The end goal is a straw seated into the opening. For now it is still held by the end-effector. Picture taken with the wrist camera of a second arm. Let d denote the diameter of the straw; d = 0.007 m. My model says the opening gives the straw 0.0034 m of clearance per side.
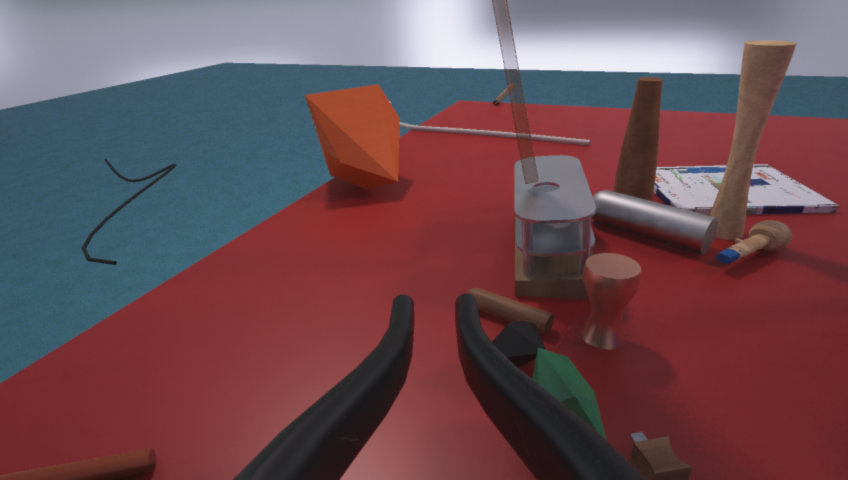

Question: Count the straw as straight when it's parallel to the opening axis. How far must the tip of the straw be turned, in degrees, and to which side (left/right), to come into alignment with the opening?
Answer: 8.4 degrees, left
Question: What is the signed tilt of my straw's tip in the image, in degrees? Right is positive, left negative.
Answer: 8.4°
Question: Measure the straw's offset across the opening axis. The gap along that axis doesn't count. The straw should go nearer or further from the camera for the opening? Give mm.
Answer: Further, 2.7 mm.
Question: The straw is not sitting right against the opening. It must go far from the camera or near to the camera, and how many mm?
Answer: Far from the camera, by 2.7 mm.
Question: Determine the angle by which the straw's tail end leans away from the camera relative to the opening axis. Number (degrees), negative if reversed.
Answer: 13.7
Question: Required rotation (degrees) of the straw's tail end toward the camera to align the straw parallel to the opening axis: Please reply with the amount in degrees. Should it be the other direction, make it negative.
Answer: 13.7
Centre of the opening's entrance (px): (545, 186)
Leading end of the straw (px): (531, 182)
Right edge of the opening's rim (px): (559, 186)
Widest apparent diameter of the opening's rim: 28 px
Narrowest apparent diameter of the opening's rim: 10 px
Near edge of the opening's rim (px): (546, 191)
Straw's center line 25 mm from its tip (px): (523, 132)
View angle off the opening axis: 68.8°
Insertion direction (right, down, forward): [0.12, 0.89, 0.44]
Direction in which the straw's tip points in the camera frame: [0.21, 0.96, 0.18]
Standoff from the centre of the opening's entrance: 3.9 mm
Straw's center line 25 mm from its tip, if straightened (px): (530, 133)
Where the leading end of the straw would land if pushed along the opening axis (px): (532, 189)
